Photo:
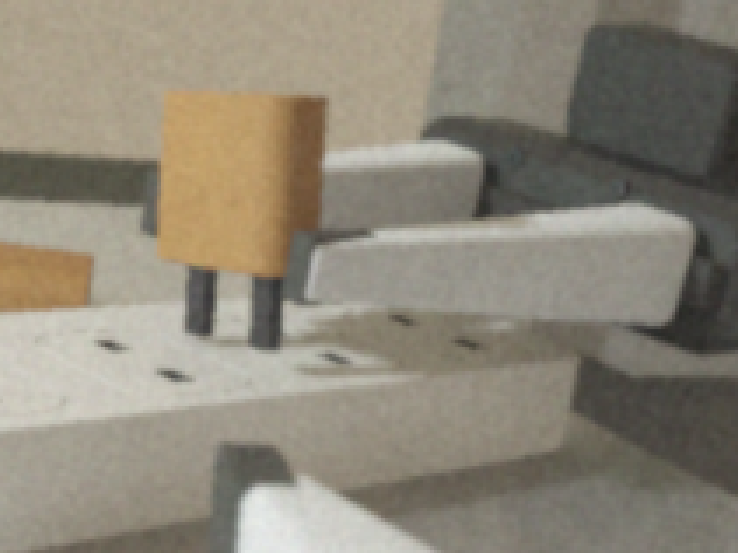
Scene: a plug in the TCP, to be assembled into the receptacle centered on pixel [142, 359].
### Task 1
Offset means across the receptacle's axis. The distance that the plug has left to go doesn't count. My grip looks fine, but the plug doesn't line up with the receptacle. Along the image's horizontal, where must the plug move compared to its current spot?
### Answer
To the left of it.
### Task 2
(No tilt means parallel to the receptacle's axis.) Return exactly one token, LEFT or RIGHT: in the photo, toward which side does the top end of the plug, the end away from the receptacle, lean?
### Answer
LEFT
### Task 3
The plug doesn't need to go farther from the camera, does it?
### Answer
No, it doesn't.
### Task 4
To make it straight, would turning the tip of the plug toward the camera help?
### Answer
No
